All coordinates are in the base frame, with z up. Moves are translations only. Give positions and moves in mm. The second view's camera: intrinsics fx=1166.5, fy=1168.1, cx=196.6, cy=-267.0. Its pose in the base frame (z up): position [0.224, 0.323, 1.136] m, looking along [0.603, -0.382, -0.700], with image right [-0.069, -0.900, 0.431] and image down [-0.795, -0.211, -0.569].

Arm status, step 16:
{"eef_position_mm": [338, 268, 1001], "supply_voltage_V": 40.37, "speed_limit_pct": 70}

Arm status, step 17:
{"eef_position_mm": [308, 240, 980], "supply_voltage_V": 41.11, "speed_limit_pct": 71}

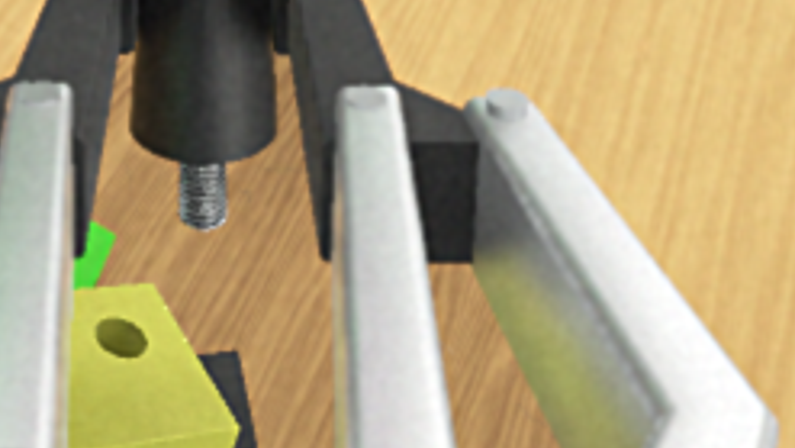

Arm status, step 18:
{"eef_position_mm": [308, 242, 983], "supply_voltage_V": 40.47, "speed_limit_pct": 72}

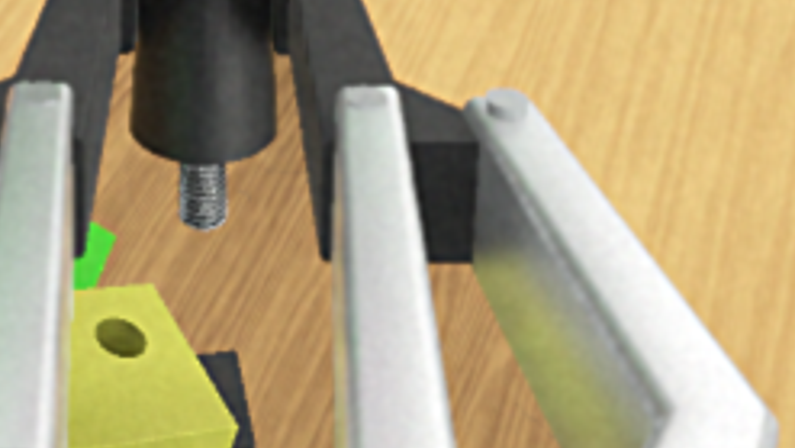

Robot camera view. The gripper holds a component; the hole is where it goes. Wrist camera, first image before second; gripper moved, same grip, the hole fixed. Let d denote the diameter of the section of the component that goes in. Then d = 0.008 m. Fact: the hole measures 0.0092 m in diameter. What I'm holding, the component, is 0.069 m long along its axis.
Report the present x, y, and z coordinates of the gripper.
[308, 242, 983]
